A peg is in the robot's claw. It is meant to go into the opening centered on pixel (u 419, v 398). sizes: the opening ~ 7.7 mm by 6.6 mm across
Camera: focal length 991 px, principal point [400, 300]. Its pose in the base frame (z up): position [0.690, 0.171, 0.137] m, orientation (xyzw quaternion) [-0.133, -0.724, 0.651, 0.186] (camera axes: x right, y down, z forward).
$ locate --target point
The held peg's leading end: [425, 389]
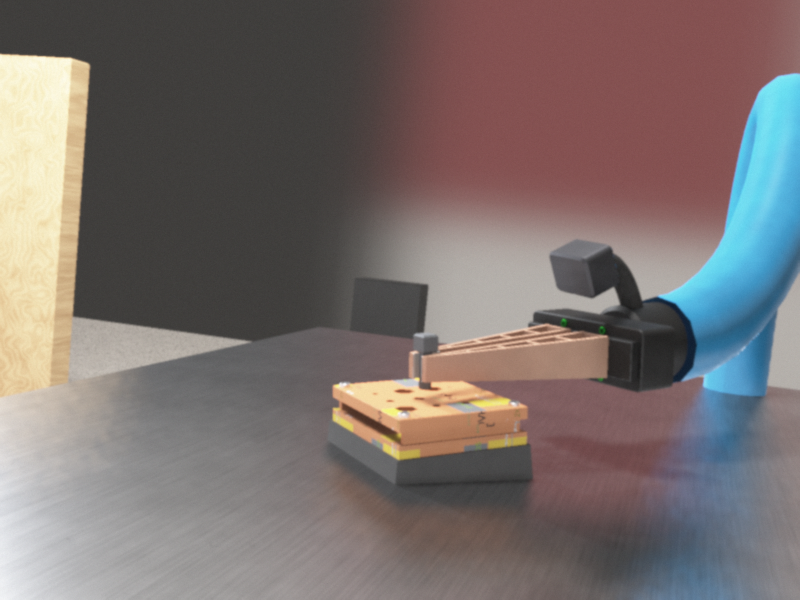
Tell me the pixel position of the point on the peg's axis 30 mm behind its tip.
[425, 335]

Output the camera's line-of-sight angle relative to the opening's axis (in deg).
77°

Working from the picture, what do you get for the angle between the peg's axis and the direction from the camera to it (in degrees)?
78°

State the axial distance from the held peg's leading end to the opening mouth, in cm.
0.7 cm

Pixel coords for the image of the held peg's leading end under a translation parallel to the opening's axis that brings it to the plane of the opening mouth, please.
[424, 401]

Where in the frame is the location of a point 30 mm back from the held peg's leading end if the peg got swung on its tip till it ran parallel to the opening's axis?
[425, 335]

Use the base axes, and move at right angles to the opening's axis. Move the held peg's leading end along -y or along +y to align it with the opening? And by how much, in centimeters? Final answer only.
-y, 0.7 cm

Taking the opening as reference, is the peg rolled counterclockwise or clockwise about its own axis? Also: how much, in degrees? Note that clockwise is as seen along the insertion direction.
Unclear from this view: somewhere between 2° clockwise and 35° counterclockwise. I'd look again from closer, or from another side.

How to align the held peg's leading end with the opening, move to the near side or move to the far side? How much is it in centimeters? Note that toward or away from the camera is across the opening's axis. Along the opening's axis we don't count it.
Unclear from this view: somewhere between 0.1 cm to the far side and 1.2 cm to the far side. A closer look or another angle would help.

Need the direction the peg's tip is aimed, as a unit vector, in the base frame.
[-0.09, 0.00, -1.00]

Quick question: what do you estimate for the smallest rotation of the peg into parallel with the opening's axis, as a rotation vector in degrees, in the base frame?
[0, 0, 0]

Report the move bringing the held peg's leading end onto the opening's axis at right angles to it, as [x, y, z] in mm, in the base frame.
[-0.5, -7.3, 0.0]
